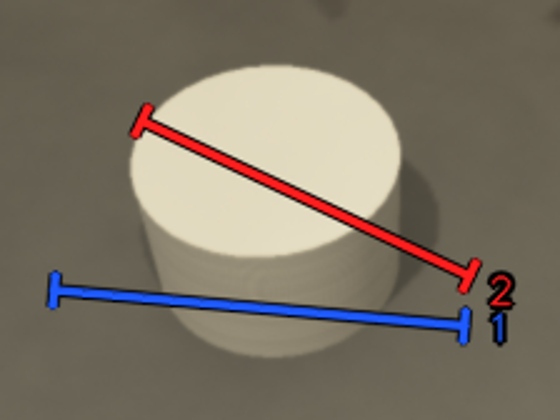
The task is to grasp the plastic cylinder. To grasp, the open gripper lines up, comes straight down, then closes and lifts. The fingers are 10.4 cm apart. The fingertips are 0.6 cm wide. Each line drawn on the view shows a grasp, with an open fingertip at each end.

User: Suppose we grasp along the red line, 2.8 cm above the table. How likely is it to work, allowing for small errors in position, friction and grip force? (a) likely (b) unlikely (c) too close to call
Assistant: a
